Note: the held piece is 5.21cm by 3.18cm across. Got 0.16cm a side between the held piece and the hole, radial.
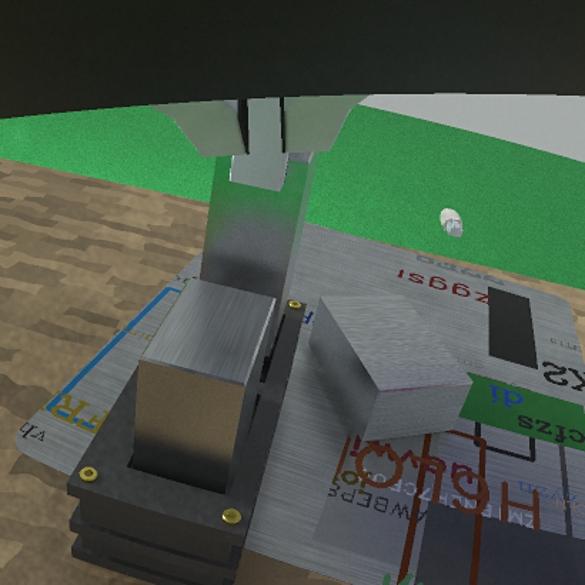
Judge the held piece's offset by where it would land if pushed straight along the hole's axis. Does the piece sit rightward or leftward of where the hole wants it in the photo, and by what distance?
Rightward, 1.2 mm
